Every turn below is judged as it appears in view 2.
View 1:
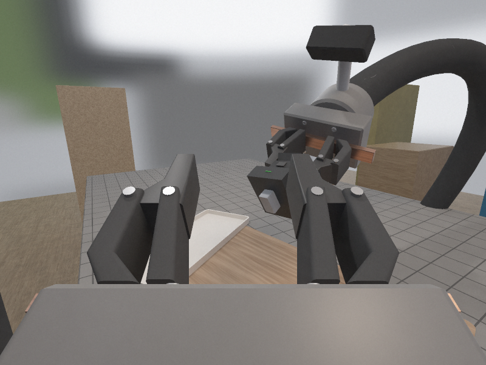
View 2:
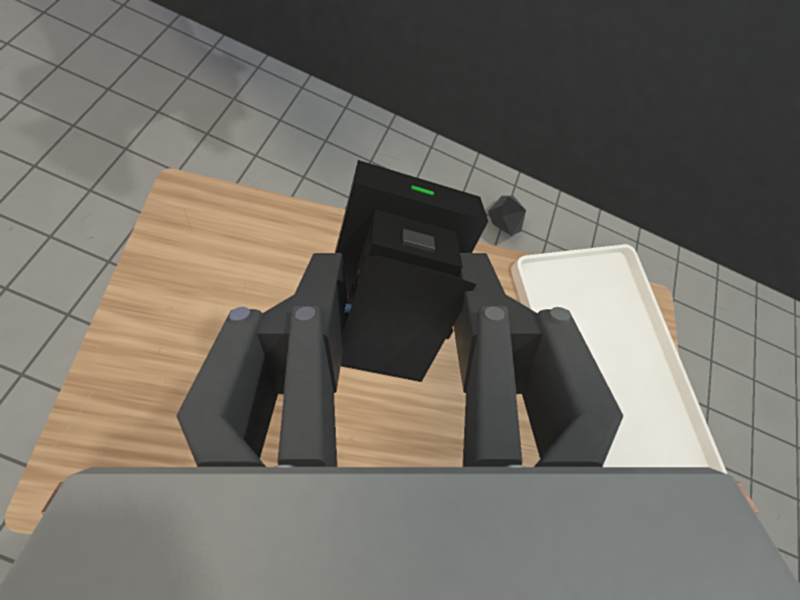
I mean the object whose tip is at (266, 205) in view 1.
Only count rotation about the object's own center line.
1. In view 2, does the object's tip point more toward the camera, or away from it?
away

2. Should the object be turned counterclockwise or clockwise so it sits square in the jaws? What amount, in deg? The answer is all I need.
counterclockwise, 17.5°
